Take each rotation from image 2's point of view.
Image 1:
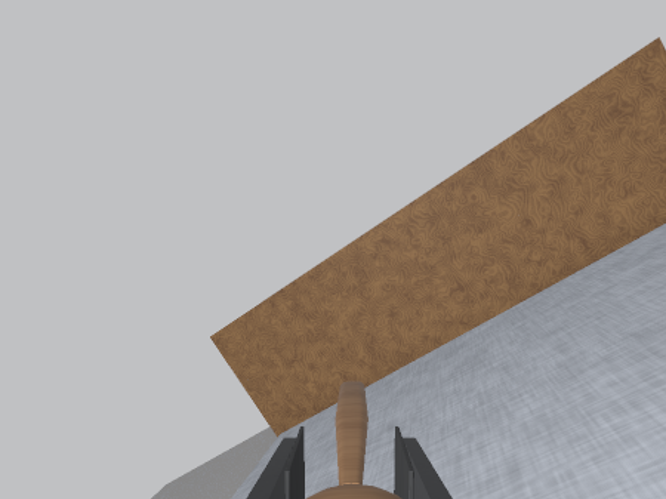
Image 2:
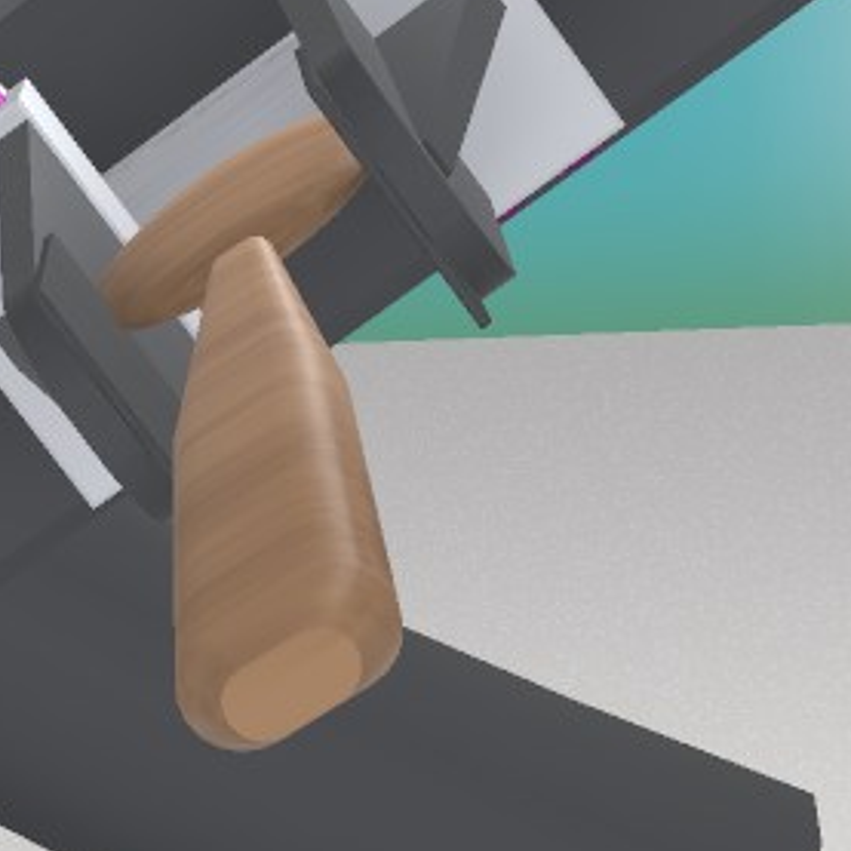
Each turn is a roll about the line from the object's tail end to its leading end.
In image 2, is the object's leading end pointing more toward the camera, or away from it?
toward
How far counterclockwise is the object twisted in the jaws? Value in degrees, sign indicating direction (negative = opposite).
-3
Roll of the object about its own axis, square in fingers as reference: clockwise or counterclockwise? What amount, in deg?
clockwise, 3°
